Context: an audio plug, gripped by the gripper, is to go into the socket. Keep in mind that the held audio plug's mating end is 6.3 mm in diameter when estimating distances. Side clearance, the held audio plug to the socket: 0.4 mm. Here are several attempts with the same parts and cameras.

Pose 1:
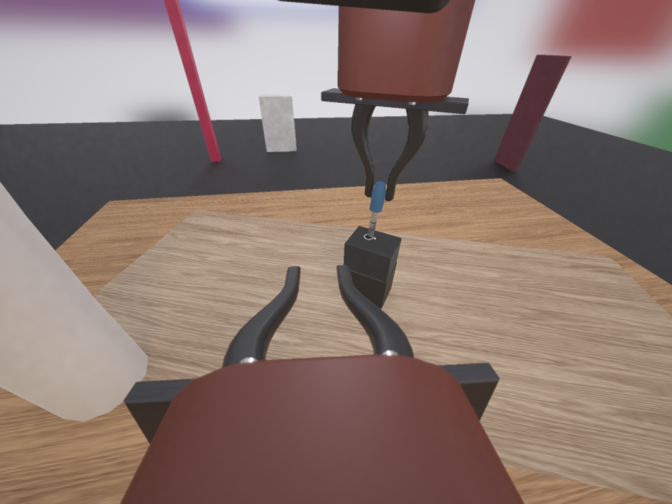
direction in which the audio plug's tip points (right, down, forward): [-0.07, 0.75, 0.65]

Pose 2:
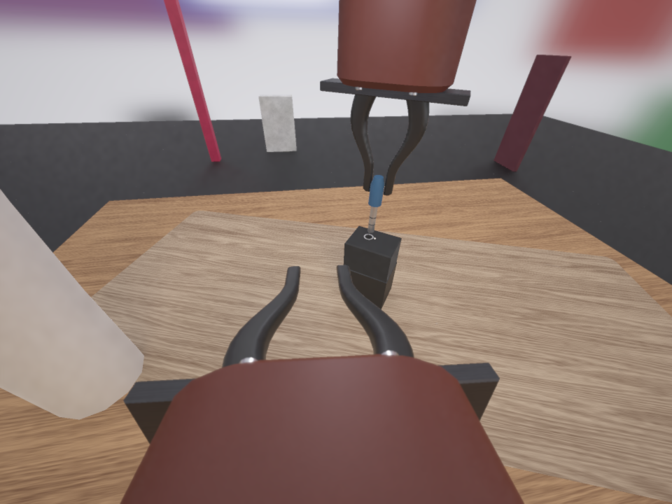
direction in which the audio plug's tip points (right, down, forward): [-0.03, 0.77, 0.64]

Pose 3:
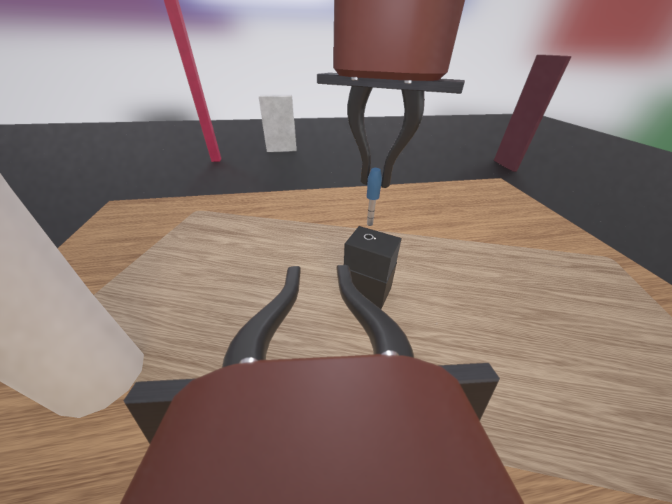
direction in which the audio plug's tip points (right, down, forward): [-0.01, 0.76, 0.65]

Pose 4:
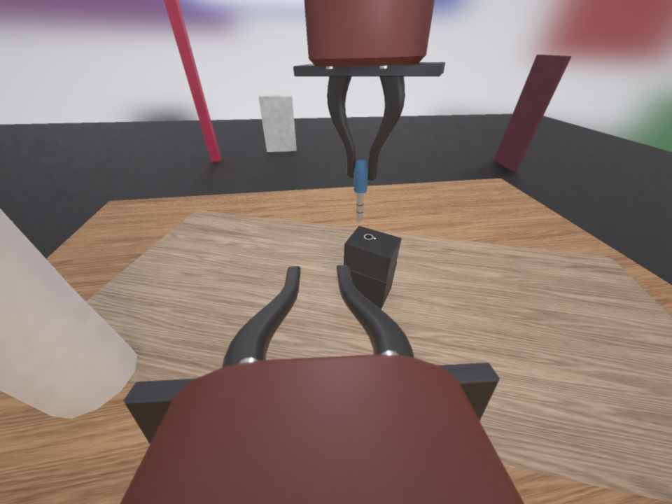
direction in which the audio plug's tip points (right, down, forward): [0.03, 0.78, 0.62]

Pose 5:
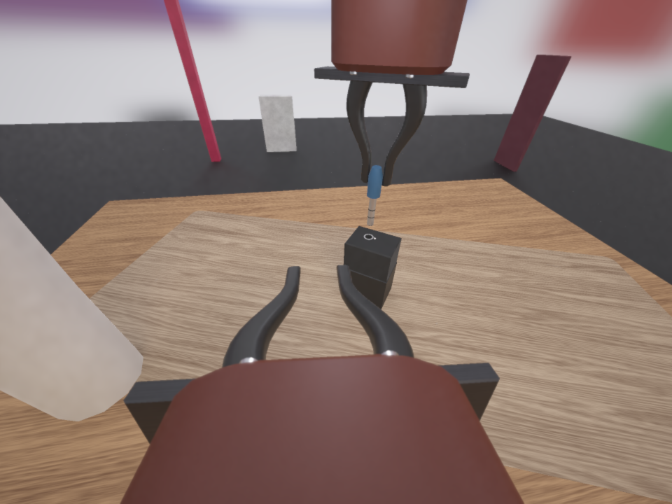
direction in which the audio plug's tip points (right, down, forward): [-0.01, 0.77, 0.63]

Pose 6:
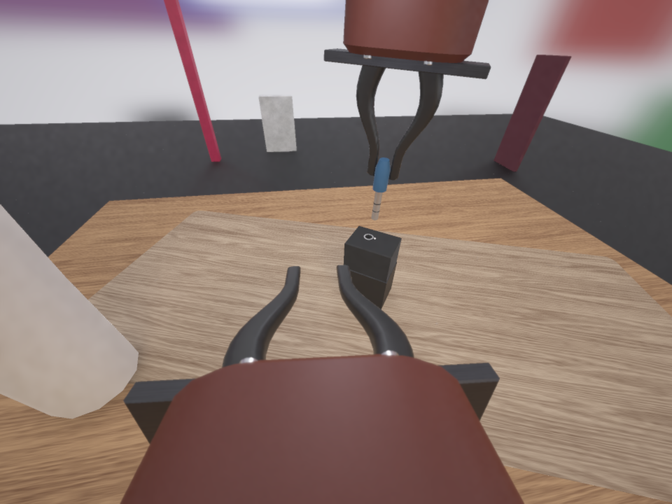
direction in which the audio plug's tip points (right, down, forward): [-0.04, 0.74, 0.67]

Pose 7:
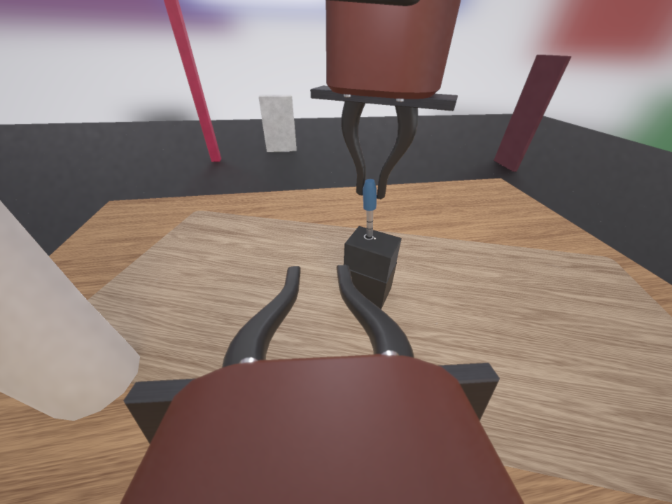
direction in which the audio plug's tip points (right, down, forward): [0.08, 0.79, 0.61]

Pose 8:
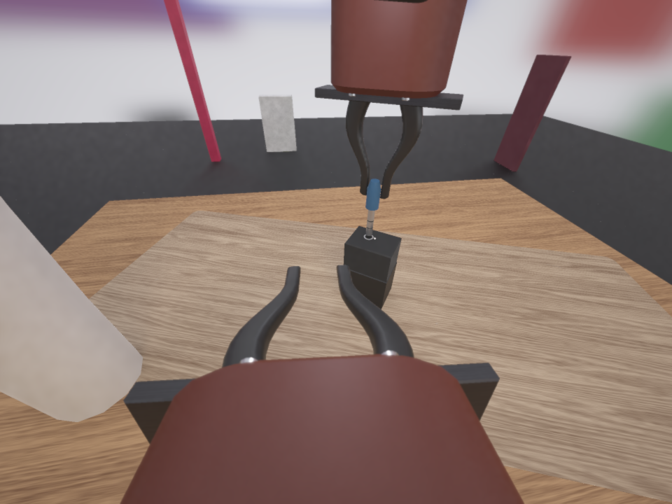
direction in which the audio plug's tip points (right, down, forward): [-0.01, 0.77, 0.63]
